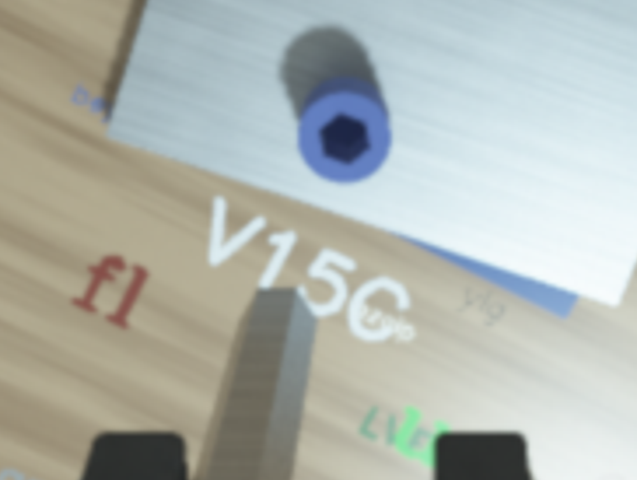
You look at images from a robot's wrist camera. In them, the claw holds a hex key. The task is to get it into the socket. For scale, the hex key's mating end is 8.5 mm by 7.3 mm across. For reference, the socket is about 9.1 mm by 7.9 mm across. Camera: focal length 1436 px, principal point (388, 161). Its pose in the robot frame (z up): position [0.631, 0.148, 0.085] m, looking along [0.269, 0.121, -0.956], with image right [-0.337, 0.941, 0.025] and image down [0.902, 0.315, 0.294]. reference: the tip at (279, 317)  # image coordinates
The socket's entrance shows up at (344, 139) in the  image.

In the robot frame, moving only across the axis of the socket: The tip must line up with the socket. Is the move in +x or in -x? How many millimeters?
+x, 1.2 mm
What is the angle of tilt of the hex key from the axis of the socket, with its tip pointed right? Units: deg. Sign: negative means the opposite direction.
+2.3
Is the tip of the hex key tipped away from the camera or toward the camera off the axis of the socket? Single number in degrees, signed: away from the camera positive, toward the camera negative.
+0.2
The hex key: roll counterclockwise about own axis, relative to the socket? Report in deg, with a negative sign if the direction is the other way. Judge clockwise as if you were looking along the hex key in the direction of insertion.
+20.3
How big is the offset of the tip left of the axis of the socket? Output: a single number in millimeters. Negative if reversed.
+6.9
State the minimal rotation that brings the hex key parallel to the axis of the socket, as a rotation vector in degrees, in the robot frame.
[-2, 0, 0]
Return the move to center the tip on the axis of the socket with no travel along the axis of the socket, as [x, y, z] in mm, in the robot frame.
[1.2, 7.5, 0.0]
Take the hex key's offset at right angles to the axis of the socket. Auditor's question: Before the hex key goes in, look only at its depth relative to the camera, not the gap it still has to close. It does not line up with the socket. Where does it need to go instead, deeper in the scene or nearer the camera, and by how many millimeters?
Deeper in the scene, 3.1 mm
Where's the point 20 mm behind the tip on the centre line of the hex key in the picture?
(260, 400)
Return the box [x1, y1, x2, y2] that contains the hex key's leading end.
[247, 290, 310, 344]
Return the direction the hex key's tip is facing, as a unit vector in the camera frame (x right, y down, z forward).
[0.02, -0.29, 0.96]
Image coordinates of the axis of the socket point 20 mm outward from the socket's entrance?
(343, 176)
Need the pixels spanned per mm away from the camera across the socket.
5.9
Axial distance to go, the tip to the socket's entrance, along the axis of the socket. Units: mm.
81.3 mm
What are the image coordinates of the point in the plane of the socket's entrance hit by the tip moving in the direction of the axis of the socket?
(303, 117)
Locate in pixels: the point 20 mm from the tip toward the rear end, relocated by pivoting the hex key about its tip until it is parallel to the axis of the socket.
(268, 401)
